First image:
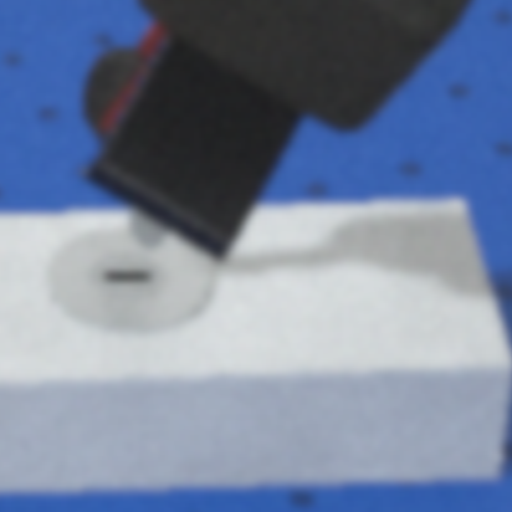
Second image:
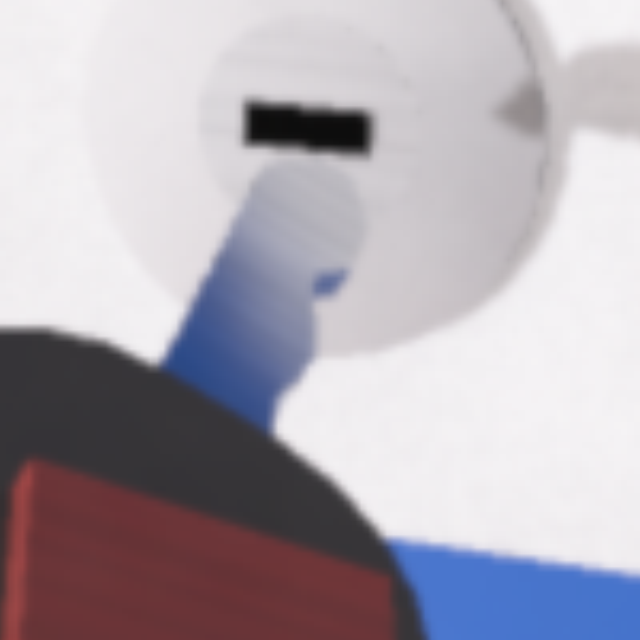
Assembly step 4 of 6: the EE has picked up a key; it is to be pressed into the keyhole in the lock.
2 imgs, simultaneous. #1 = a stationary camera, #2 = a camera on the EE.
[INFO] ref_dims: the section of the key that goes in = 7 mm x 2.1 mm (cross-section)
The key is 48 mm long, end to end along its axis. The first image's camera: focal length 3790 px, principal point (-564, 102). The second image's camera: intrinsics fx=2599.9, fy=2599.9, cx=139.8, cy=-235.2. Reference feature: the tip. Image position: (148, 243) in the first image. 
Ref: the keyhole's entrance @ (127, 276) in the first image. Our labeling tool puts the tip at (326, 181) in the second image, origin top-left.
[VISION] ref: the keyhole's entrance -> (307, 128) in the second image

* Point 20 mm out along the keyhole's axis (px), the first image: (132, 182)
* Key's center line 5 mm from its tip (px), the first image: (150, 226)
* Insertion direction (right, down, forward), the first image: [0.07, 0.80, 0.60]
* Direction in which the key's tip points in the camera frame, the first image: [0.08, 0.60, 0.80]
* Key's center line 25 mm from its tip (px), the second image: (190, 468)
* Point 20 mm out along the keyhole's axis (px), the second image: (207, 225)
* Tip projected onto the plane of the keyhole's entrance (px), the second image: (359, 146)
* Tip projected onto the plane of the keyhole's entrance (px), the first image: (146, 279)

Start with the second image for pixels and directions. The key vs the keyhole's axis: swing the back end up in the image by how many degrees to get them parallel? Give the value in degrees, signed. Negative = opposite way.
16

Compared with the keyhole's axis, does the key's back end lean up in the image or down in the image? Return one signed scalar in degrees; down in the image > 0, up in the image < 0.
16

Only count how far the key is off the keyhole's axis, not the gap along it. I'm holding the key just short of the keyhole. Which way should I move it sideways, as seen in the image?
Left.

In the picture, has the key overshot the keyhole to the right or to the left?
It has overshot to the right.

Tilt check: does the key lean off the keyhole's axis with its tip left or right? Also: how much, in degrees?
Right, 1 degree

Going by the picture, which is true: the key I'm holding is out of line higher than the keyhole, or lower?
lower

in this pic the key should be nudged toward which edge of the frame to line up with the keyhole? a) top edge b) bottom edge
a

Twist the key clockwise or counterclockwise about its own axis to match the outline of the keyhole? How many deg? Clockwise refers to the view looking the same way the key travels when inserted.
Counterclockwise, 30 degrees

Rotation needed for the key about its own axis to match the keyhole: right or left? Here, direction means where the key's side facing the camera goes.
Left
